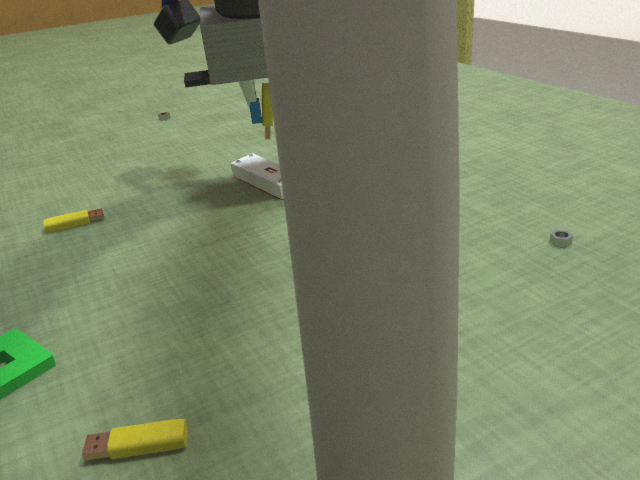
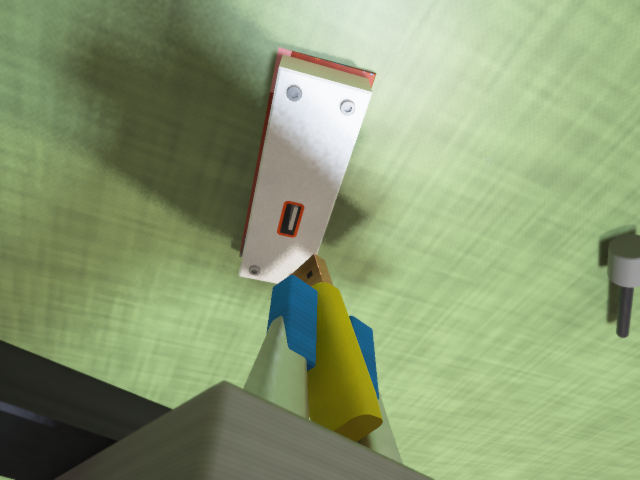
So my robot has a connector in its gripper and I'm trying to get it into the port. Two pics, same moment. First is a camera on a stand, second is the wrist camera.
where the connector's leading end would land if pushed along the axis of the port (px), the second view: (307, 213)
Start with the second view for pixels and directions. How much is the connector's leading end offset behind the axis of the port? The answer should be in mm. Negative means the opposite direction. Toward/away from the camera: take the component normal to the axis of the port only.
-3
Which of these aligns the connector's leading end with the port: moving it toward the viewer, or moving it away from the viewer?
away
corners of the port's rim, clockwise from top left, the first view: (264, 169), (269, 167), (277, 171), (272, 173)
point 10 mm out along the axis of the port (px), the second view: (288, 237)
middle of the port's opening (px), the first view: (270, 170)
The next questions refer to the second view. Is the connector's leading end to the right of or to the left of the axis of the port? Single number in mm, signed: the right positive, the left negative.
+6
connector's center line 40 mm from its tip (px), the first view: (267, 92)
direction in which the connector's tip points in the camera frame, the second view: [-0.22, -0.62, 0.75]
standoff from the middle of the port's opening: 28 mm
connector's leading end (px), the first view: (267, 138)
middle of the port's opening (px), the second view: (290, 219)
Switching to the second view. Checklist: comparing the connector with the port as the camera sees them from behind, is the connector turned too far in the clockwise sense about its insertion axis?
Yes
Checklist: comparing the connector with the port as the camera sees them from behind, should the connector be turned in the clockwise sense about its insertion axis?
No
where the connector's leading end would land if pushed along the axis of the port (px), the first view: (272, 167)
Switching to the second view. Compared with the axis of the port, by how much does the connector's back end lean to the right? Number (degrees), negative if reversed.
+13
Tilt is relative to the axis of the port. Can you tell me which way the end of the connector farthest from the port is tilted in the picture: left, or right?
Right
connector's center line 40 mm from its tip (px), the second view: (341, 400)
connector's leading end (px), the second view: (304, 269)
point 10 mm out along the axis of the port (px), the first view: (268, 160)
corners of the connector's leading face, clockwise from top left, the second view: (284, 279), (314, 252), (325, 259), (296, 285)
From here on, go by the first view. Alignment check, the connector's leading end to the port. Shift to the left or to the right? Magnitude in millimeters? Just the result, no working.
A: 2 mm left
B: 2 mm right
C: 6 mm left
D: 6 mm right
A
